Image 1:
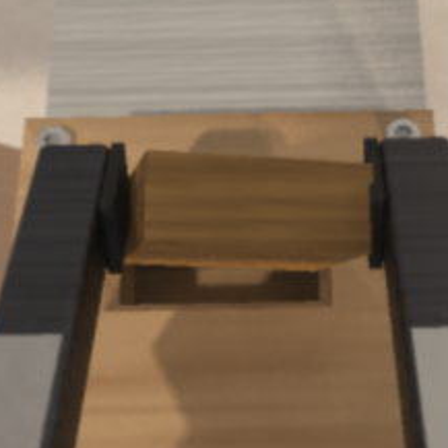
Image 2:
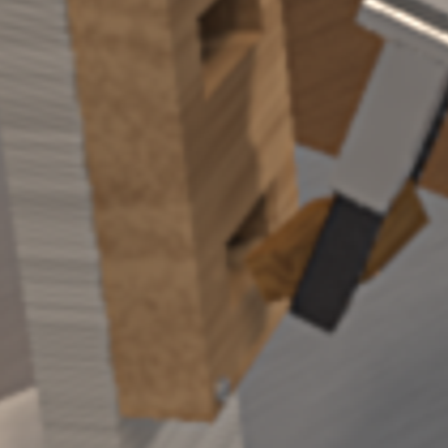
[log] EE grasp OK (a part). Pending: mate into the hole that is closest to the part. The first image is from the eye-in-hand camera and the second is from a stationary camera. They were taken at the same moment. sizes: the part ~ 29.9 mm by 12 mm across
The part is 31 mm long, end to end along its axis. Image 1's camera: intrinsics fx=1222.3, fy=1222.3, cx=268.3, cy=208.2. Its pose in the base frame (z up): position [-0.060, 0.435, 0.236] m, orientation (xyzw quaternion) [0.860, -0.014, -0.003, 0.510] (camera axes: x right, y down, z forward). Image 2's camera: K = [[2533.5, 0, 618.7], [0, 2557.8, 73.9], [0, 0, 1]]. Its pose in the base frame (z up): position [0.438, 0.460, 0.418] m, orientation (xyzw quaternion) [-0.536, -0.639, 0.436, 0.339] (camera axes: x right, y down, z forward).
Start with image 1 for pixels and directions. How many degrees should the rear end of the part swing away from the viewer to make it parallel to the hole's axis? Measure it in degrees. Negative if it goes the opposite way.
+23
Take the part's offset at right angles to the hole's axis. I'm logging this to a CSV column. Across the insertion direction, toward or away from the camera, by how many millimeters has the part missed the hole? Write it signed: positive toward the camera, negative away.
-1
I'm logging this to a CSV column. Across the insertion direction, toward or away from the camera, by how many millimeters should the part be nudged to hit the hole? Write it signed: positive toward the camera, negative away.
1
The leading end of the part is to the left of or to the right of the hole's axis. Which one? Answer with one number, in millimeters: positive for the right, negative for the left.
+1
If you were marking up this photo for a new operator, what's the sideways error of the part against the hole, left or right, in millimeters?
Right, 1 mm
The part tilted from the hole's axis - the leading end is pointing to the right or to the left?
left
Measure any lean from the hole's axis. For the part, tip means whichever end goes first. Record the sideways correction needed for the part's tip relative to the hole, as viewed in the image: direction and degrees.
Right, 10°
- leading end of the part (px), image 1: (220, 228)
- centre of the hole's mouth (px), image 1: (218, 258)
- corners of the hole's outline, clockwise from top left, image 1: (121, 221), (317, 218), (319, 296), (116, 300)
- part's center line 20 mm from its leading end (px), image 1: (244, 212)
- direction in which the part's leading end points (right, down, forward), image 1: [-0.21, 0.12, 0.97]
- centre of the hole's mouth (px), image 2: (253, 244)
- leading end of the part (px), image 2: (287, 251)
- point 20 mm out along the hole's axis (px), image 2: (334, 248)
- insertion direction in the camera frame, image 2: [-0.98, -0.04, 0.19]
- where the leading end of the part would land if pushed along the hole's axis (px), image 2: (253, 249)
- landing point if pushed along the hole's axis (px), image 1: (223, 253)
